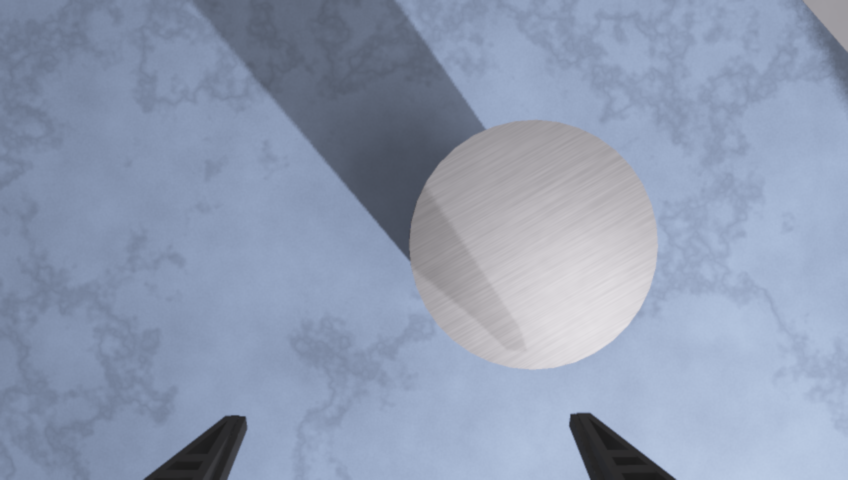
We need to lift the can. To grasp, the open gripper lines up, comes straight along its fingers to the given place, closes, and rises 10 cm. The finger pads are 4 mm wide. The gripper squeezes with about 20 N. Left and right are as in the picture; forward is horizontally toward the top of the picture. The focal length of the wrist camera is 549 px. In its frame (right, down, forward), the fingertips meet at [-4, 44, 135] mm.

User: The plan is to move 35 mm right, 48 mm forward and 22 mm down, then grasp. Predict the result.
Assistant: It's held firmly, and lifts cleanly.

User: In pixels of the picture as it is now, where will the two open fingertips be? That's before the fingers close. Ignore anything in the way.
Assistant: [393, 224] and [669, 224]

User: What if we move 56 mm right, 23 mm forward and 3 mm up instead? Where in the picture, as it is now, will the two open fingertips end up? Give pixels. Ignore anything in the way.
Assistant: [477, 328] and [800, 327]

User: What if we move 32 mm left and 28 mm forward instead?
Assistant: [112, 309] and [439, 308]
